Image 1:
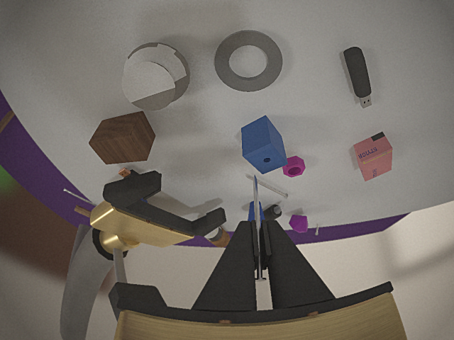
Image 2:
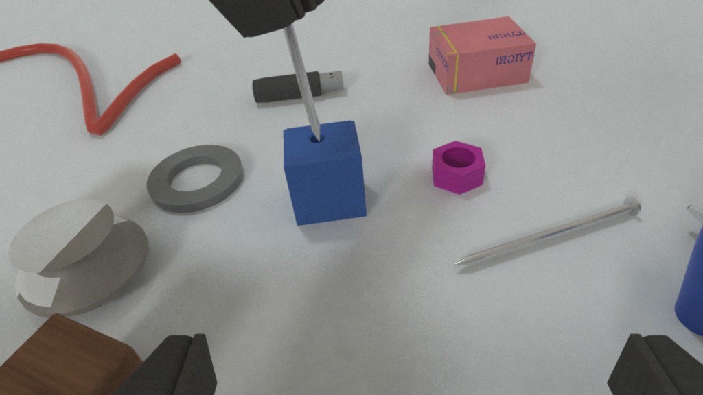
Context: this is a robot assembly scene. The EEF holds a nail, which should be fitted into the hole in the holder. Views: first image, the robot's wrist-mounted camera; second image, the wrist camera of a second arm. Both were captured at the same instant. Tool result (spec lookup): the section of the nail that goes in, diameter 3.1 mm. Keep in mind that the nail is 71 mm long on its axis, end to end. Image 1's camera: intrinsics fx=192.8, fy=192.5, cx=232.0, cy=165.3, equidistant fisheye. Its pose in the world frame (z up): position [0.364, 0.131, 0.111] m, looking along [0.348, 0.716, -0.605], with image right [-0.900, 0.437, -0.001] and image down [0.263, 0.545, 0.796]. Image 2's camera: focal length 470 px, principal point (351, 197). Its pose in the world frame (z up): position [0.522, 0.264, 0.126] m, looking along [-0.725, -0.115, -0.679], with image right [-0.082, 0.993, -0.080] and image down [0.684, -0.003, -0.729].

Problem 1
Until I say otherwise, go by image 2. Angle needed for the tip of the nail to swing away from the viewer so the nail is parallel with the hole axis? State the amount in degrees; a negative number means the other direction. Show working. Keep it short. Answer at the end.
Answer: If it were straight, the nail would be seen about 55° from end-on
It's seen about 58° from end-on
Its rear end leans 58 - 55 = 3° away from the viewer, so its tip points toward the viewer
=> 3
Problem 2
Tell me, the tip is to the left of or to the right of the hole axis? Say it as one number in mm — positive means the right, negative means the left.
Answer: 0.5
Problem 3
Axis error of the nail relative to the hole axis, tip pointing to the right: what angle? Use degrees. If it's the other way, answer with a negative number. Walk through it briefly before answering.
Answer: Tip at (319, 140)
30 mm back along its center line: (295, 55)
If it were straight, that would be at (305, 55)
The difference has a component of 10.0 px to the left
At about 3.5 px/mm, that's 10.0 / 3.5 = 2.9 mm
Its rear end leans asin(2.9 / 30) = 6° that way, so its tip points to the right
=> 6
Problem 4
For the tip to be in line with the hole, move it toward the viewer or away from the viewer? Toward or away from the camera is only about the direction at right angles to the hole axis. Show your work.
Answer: Image 2: tip at (319, 140), hole at (317, 137)
Image 1: tip at (254, 174), hole at (267, 160)
Let g be the gap along the axis, d the offset away from image 2's camera, and s the offset to the right in image 2
s ≈ 0.5 mm
In image 2 it looks -1.2 mm out along the axis: 0.82 g + 0.57 d = -1.2
In image 1 it looks -10.0 mm across the axis (right is positive): 0.9 d + 0.43 s = -10.0
Solving: g = 6.4 mm, d = -11.4 mm
=> Away
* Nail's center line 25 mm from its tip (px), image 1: (256, 205)
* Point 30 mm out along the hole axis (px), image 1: (272, 199)
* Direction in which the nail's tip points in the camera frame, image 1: [0.02, -0.73, 0.69]
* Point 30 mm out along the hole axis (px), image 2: (304, 59)
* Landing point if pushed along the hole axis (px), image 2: (321, 156)
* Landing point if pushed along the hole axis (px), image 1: (254, 167)
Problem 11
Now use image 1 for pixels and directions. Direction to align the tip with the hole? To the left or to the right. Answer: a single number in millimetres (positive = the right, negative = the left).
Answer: 9.7
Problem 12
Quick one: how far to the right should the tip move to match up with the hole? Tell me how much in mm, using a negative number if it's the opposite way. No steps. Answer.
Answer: 9.7
